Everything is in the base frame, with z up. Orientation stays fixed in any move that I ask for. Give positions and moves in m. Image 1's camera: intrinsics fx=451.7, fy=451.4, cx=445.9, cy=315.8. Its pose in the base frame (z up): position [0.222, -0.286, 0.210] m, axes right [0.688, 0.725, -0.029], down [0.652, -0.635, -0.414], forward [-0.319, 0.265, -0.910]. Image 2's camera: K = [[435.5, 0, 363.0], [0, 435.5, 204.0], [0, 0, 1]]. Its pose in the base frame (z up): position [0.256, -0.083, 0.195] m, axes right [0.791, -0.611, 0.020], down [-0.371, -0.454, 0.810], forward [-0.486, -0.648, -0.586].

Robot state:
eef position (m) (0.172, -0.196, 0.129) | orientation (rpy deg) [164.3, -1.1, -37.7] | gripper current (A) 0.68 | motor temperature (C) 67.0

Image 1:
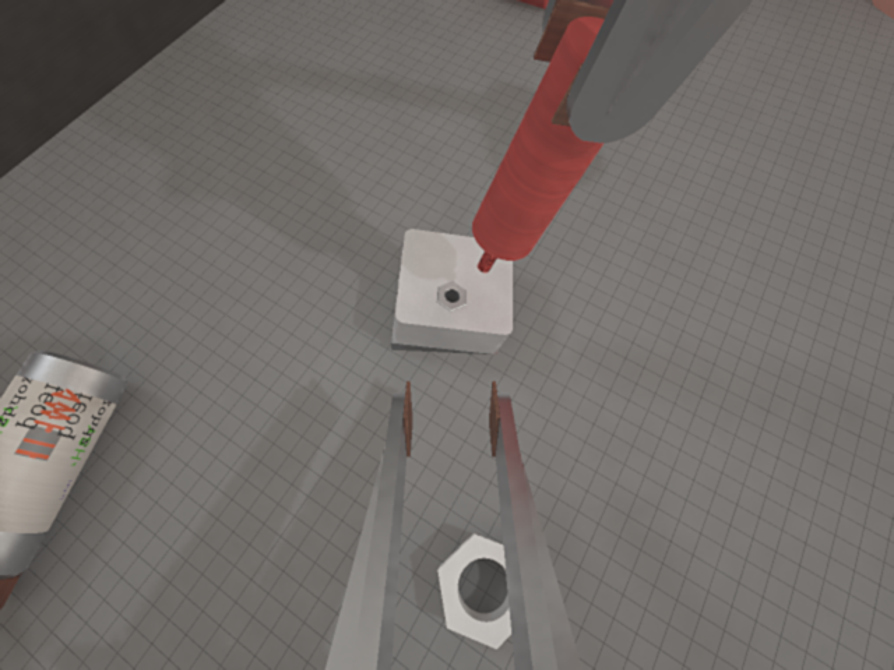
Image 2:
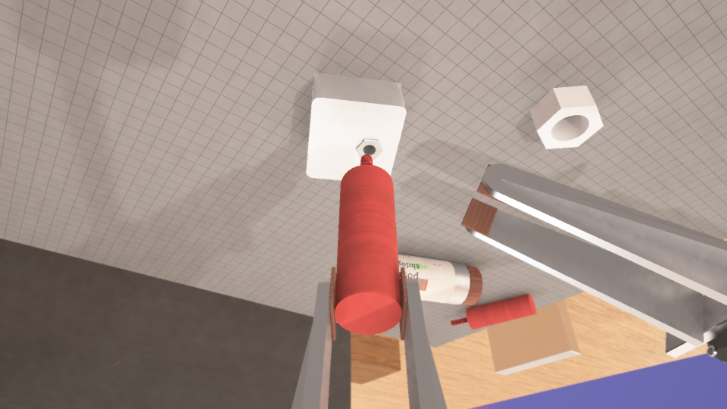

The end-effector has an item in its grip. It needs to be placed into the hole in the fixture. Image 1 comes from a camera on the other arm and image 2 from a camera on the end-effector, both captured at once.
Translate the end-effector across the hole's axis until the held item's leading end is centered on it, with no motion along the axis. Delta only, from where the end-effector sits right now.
(-0.004, -0.009, 0.002)
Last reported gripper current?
0.68 A
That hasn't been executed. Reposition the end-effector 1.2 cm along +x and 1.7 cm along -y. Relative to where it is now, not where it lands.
(0.012, -0.017, 0.000)
